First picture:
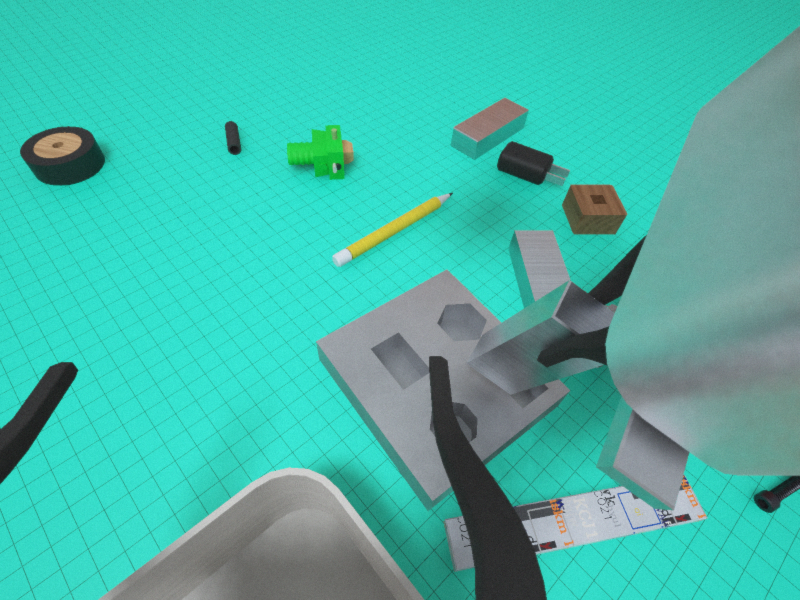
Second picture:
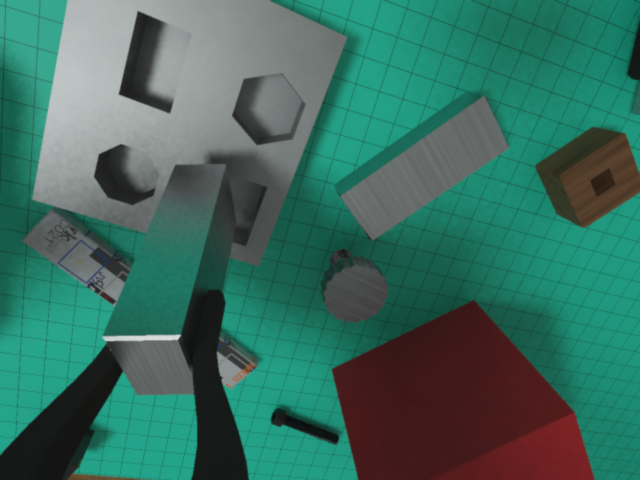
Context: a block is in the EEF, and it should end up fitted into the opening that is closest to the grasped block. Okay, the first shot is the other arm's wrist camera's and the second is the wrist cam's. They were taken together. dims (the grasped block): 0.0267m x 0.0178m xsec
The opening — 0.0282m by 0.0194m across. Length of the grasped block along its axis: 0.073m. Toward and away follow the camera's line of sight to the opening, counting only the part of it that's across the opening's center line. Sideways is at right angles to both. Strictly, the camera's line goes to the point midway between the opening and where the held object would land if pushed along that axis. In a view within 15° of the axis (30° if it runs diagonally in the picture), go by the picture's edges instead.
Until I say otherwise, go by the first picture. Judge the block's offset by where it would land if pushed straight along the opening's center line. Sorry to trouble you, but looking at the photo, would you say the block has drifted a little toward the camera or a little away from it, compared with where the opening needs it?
toward
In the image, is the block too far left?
Yes
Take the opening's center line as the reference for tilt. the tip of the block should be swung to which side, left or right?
right
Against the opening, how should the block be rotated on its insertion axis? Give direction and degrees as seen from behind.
Clockwise 24°
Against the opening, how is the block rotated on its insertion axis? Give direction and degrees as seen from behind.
Anticlockwise 24°
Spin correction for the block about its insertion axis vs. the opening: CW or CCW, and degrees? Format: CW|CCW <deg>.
CW 24
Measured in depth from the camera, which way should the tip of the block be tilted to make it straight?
Toward the camera
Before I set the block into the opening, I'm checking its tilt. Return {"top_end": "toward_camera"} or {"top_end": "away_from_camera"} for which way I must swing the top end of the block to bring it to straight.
{"top_end": "away_from_camera"}
